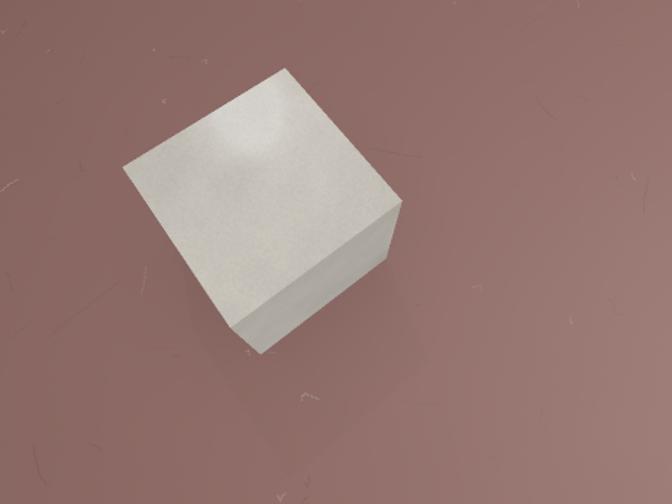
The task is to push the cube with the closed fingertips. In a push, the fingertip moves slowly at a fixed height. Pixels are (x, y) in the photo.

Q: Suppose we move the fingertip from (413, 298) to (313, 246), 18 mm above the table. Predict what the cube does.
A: It slides along with almost no turn.

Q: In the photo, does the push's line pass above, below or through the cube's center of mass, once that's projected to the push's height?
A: Through it

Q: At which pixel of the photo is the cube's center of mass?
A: (272, 219)

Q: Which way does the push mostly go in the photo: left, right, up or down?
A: left
